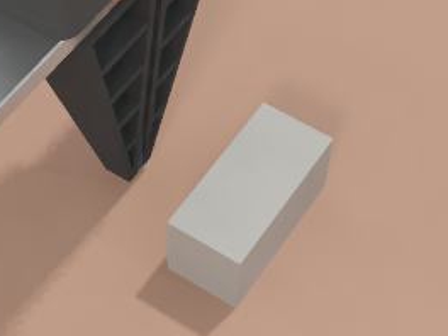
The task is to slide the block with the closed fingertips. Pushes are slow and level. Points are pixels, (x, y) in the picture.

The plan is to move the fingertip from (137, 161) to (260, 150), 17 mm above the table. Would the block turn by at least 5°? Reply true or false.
true
